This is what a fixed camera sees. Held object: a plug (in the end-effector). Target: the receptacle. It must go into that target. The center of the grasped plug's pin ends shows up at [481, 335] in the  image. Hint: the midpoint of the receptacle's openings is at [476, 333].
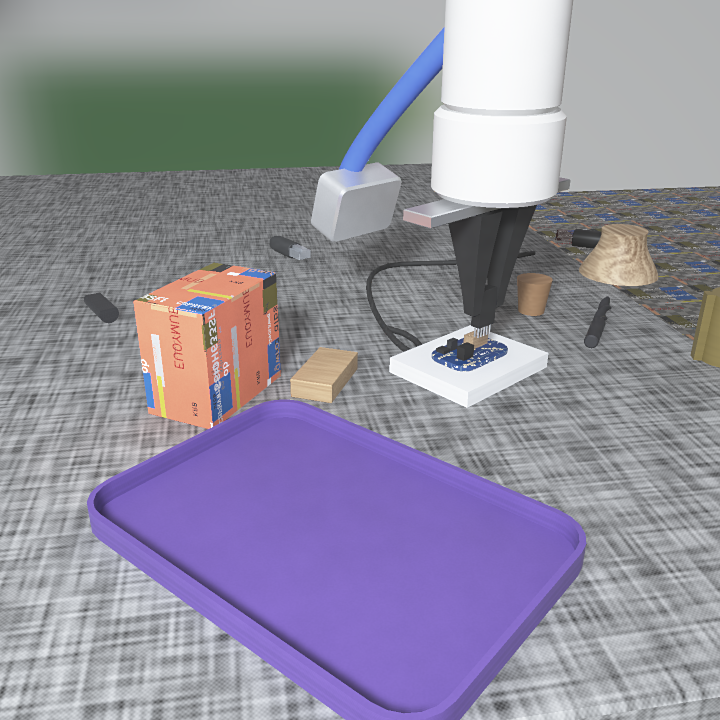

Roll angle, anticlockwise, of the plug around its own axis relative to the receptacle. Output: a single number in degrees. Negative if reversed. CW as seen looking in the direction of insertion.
-1
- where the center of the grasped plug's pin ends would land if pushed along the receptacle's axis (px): [481, 335]
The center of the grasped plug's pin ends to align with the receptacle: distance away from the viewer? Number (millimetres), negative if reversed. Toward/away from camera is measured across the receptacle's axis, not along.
+2.7
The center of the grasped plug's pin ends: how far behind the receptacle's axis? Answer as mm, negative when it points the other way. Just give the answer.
-2.7
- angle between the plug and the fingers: 3 deg
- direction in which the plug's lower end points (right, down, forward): [-0.01, 0.92, 0.40]
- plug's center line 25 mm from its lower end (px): [485, 293]
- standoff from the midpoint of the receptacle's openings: 0.3 mm
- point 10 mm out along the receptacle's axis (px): [477, 317]
